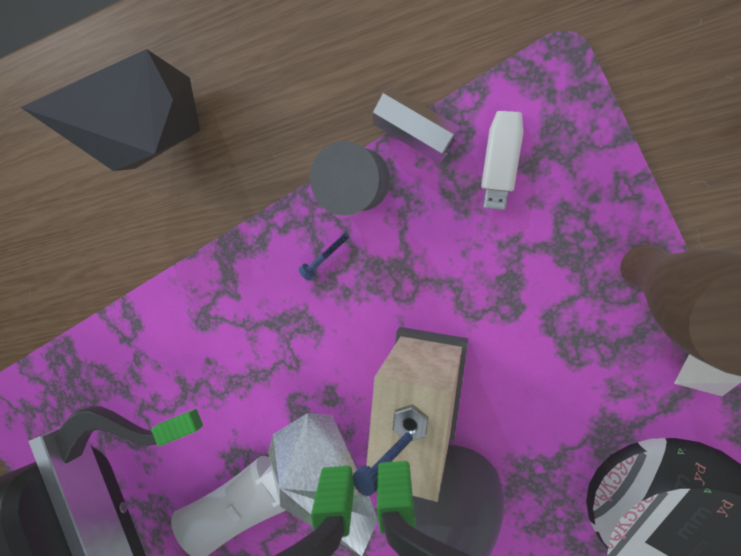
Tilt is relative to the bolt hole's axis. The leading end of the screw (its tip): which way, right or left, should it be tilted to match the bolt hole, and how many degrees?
Left, 16°
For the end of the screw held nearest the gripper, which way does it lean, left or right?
left
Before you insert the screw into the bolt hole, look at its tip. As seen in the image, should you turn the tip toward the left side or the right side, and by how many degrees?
The left side, 16 degrees
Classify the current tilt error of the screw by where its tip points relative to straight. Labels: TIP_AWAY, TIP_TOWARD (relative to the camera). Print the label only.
TIP_TOWARD
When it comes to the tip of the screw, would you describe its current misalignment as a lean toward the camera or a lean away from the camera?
Toward
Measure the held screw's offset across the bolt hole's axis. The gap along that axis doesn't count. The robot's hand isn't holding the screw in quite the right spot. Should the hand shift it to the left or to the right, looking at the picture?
It should shift it to the left.
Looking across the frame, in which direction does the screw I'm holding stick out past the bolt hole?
To the right.
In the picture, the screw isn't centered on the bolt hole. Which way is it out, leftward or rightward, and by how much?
Rightward, 1.0 mm
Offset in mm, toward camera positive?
-2.6 mm
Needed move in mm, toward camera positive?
2.6 mm
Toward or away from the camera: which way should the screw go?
Toward the camera
